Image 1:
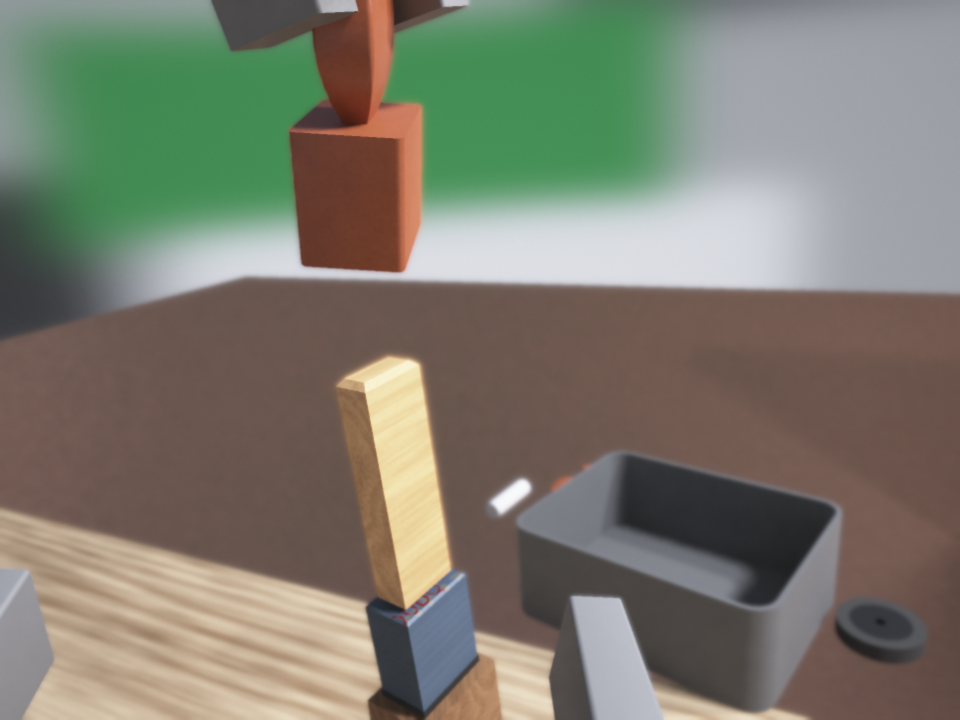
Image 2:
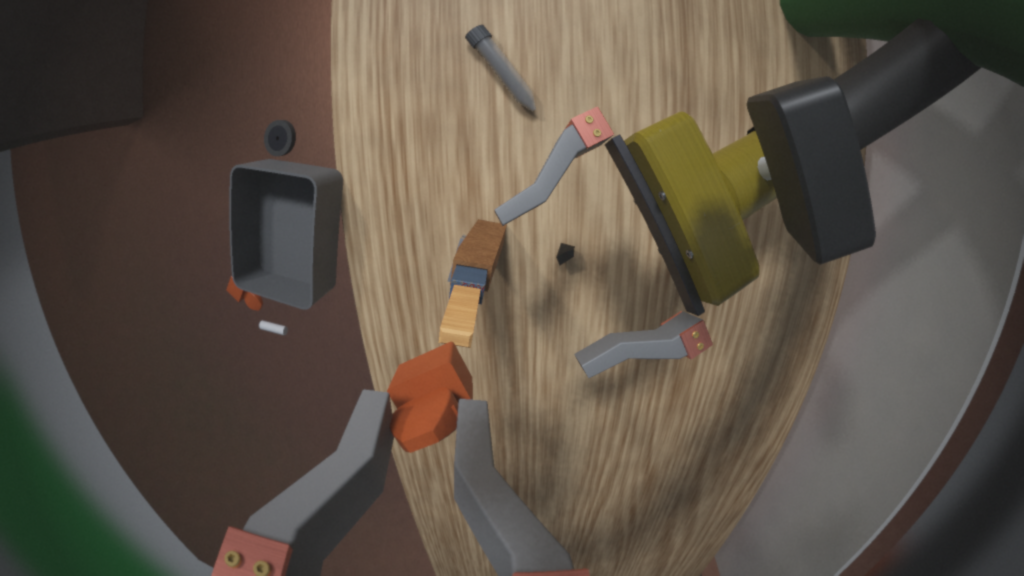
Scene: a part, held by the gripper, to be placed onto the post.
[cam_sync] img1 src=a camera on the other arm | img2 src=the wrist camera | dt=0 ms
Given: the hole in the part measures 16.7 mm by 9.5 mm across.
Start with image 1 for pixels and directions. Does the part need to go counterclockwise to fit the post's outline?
No

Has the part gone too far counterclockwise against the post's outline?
Yes

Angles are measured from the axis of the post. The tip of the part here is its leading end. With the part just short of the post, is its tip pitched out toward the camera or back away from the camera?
Back away from the camera

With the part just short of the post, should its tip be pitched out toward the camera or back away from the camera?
Out toward the camera

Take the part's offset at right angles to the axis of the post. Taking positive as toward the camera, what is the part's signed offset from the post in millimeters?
-6 mm

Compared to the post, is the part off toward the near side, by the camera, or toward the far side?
Toward the far side, 6 mm.

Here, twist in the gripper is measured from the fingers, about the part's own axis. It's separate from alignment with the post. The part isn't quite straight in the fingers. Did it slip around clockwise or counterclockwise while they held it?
It slipped around counterclockwise, 30 degrees.

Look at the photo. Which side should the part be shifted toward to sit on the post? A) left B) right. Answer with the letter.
A

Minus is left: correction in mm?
-2 mm

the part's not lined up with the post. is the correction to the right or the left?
to the left

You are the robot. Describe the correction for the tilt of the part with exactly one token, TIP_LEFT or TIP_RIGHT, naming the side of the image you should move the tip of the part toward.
TIP_RIGHT

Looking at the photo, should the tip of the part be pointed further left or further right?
It should be pointed further right.

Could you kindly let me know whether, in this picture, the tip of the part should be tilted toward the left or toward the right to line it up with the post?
The tip should be tilted toward the right.
